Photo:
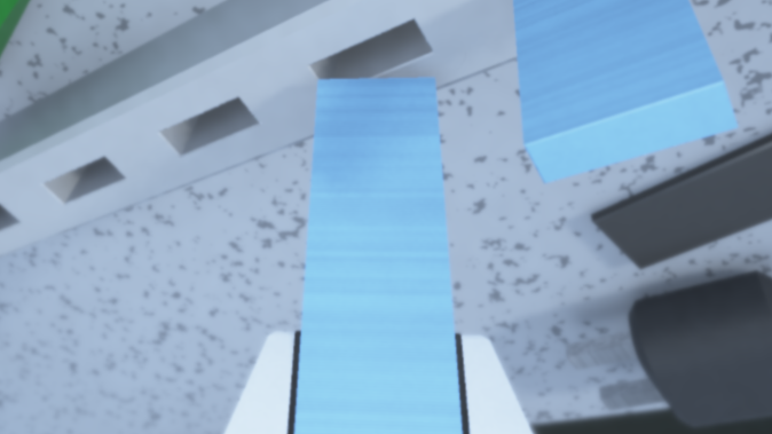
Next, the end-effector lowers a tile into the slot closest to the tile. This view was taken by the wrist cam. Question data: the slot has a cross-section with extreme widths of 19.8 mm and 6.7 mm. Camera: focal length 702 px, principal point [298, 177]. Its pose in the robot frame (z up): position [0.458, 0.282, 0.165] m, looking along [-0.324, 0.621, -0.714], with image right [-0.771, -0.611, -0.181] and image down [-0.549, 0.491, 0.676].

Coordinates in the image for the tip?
[376, 90]
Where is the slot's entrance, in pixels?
[369, 59]
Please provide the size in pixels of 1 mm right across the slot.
6.0
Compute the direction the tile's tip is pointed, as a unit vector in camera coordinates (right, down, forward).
[0.06, -0.80, 0.60]
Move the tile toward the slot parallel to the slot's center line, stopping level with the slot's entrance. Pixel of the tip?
[377, 85]
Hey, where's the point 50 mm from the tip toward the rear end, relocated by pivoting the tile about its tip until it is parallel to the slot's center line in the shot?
[332, 338]
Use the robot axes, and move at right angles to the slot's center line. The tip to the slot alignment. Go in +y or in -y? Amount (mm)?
-y, 3 mm
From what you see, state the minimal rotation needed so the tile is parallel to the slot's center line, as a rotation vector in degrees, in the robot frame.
[3, 11, 0]
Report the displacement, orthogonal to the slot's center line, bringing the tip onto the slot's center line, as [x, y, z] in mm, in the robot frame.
[4.4, -2.8, 0.0]
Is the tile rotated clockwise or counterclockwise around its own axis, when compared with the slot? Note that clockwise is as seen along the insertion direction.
Clockwise
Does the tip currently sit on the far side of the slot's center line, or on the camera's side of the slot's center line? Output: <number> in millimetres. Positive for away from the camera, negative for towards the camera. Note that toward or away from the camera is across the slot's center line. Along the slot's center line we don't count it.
5
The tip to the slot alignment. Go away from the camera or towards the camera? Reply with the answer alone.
Towards
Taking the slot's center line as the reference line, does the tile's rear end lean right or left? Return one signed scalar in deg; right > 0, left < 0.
7.4
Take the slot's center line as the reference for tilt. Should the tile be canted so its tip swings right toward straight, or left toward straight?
Right
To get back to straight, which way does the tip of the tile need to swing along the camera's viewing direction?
Away from the camera
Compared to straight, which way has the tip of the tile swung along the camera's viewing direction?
Toward the camera
